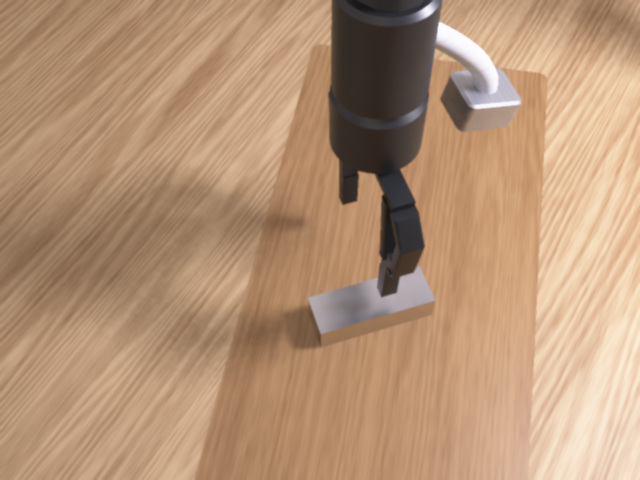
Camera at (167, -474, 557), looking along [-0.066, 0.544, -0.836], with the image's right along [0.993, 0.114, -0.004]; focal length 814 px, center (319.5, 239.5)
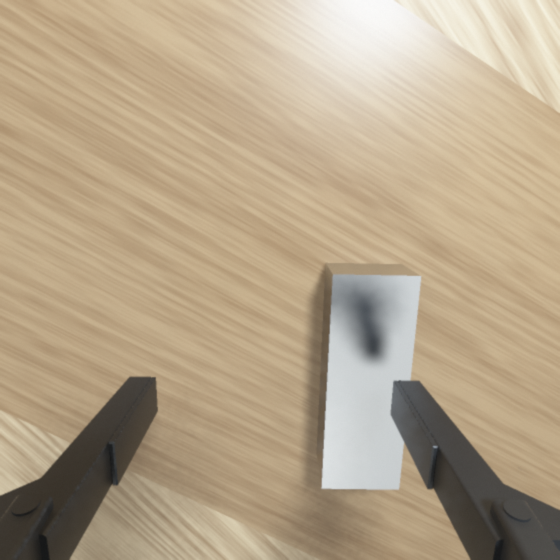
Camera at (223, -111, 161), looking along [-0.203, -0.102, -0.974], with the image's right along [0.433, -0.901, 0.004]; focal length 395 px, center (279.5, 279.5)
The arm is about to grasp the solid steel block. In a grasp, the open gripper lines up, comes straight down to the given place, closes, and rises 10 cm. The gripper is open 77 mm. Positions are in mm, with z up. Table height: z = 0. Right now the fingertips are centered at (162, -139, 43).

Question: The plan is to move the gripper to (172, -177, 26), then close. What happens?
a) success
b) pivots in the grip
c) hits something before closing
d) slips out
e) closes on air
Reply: e

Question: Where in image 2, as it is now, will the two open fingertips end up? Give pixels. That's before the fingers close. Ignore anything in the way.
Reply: (273, 388) and (477, 391)
